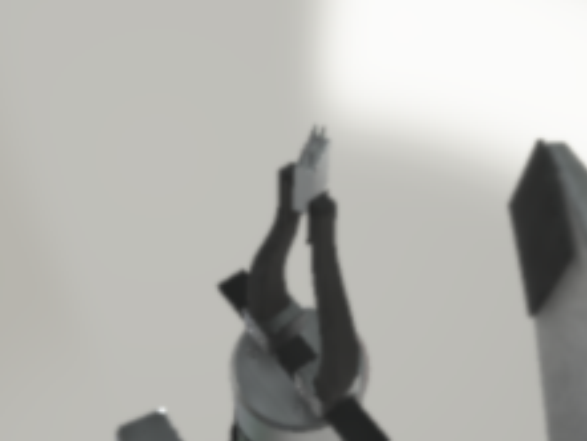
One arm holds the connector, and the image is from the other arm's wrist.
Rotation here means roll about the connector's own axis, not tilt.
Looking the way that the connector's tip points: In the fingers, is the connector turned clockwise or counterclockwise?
clockwise

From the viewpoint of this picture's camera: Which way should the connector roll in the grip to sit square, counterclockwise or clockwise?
clockwise
